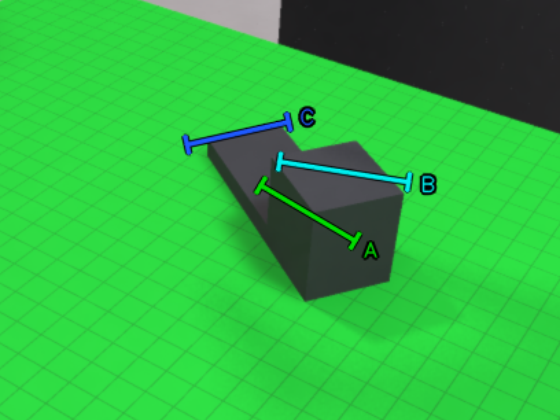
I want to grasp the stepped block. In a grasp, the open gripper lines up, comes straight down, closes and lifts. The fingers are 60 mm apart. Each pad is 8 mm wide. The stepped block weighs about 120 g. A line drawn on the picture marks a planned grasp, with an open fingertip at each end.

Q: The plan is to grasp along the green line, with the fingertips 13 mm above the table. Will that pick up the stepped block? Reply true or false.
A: false
